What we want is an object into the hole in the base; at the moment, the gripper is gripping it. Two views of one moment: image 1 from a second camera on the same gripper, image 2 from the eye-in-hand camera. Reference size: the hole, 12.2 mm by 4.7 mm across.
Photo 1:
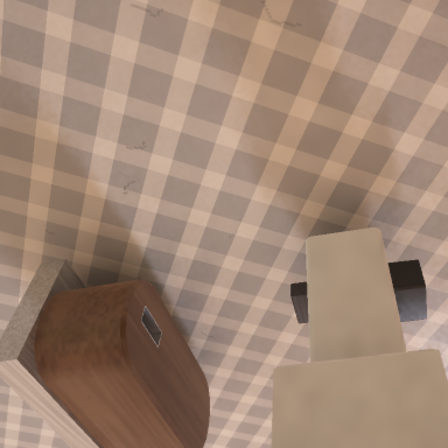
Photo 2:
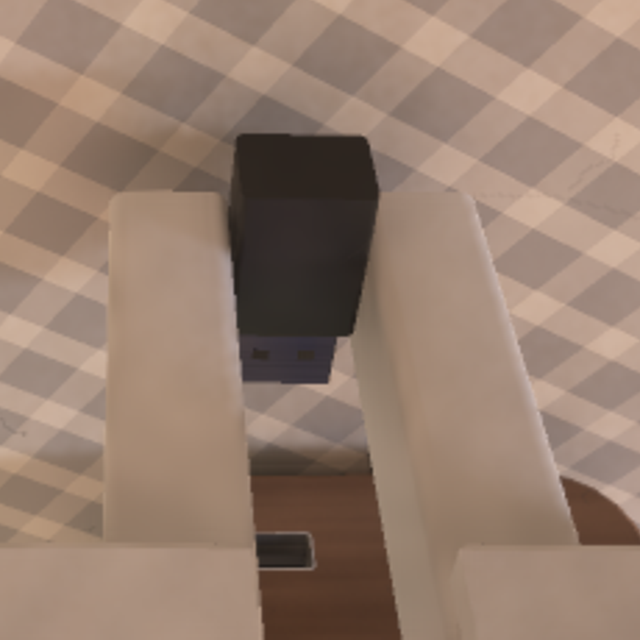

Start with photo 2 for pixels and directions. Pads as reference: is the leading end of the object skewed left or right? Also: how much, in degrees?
Left, 1°
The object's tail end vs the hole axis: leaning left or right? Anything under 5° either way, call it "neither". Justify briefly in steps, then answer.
Leading end at (277, 368)
30 mm back along its center line: (301, 195)
If it were straight, that would be at (290, 195)
The difference has a component of 11.6 px right
At about 9.56 px/mm, that's 11.6 / 9.56 = 1.2 mm
Its tail end leans asin(1.2 / 30) = 2° that way, so its leading end points left
Answer: neither
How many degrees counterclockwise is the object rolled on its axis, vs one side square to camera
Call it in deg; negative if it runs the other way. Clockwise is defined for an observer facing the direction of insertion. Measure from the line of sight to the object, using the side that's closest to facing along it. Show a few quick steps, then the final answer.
Across its leading end, its midline runs from (227, 367) to (326, 369)
Square to the camera, that would run from (227, 358) to (327, 378)
So it's rolled about 12° counterclockwise
Answer: 12
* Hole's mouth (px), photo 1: (151, 326)
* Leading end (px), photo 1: (294, 304)
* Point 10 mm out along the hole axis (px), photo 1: (184, 321)
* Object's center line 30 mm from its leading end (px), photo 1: (405, 291)
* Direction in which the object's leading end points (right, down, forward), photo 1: [-0.98, 0.15, 0.12]
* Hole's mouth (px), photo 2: (267, 551)
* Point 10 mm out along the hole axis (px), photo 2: (270, 512)
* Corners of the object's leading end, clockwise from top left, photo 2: (226, 351), (324, 353), (329, 385), (228, 383)
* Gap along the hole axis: 41.9 mm
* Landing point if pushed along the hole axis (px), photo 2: (263, 549)
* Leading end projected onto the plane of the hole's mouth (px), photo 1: (150, 324)
